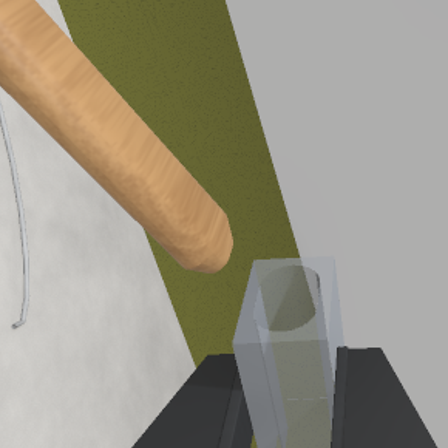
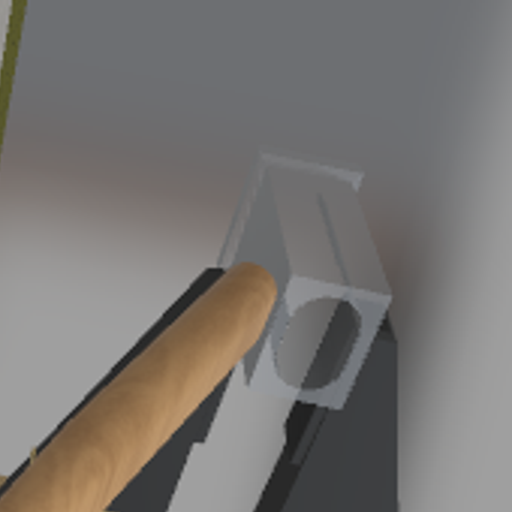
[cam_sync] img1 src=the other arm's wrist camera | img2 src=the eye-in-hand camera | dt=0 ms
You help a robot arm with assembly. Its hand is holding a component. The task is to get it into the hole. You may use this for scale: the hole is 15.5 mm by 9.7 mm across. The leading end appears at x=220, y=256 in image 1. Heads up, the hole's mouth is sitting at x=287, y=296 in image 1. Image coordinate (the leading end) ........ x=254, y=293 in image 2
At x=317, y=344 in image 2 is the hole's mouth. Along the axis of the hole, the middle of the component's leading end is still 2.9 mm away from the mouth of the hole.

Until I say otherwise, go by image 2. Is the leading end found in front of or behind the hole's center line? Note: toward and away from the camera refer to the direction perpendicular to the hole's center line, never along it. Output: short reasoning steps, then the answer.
Image 2: leading end at x=254, y=293, hole at x=317, y=344
Image 1: leading end at x=220, y=256, hole at x=287, y=296
Let g be the gap along the axis, d the offset away from image 2's camera, and s the offset to the right in image 2
s ≈ -6.7 mm
In image 2 it looks -8.4 mm out along the axis: 0.55 g + 0.83 d + 0.03 s = -8.4
In image 1 it looks 8.4 mm out along the axis: 0.77 g - 0.62 d + 0.17 s = 8.4
Solving: g = 2.9 mm, d = -11.8 mm
Final answer: In front

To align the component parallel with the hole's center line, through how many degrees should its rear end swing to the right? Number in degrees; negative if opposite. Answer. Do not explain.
25

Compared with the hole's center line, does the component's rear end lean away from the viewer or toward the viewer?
Toward
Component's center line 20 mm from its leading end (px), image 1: x=135, y=166
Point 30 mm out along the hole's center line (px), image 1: x=257, y=119
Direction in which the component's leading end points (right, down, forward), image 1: [0.50, 0.71, 0.50]
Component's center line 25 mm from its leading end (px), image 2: x=174, y=376
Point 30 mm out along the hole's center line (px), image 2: x=349, y=480
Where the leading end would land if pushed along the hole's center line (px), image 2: x=252, y=283
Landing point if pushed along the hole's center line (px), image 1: x=224, y=270

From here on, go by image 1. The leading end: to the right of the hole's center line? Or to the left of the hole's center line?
Left

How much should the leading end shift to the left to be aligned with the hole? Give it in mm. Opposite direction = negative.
-9.0
